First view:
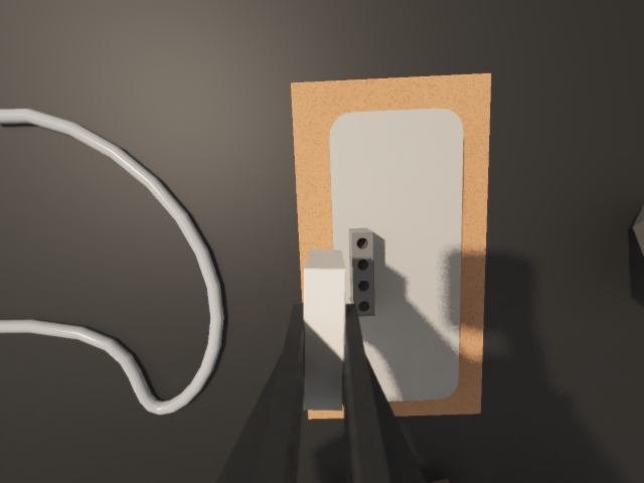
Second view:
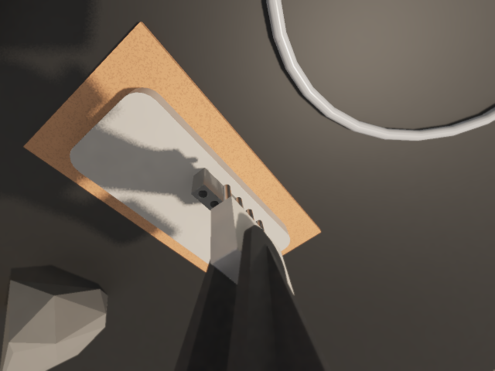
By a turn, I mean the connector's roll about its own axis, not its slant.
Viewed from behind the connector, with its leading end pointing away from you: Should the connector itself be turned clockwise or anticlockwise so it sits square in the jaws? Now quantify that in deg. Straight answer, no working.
0 degrees

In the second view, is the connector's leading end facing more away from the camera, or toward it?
away

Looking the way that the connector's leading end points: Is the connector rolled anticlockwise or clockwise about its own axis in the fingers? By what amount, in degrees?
0 degrees
